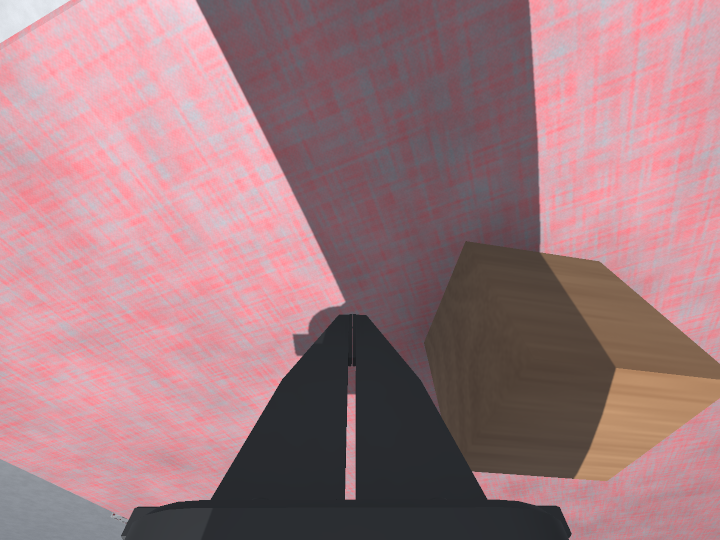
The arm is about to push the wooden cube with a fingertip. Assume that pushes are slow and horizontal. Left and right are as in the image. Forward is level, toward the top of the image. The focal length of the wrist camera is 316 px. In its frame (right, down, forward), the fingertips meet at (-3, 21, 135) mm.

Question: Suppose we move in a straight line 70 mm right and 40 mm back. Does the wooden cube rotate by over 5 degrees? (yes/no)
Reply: yes
